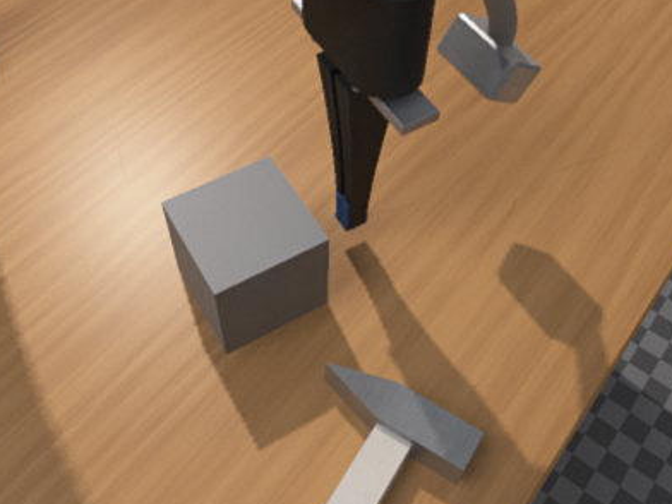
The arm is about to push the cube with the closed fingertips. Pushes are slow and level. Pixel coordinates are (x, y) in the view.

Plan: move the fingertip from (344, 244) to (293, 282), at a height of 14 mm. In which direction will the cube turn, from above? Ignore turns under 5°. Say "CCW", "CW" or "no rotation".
CW

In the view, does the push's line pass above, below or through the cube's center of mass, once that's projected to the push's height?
Below it
